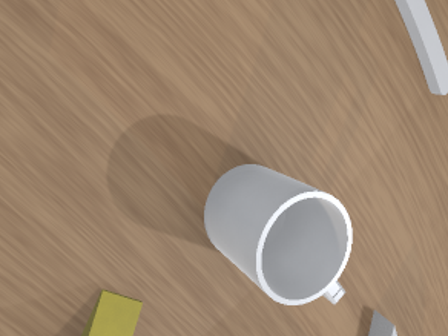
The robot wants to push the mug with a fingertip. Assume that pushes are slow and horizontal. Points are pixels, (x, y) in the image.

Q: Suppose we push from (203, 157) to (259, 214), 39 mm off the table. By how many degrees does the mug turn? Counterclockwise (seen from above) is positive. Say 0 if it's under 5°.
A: 0
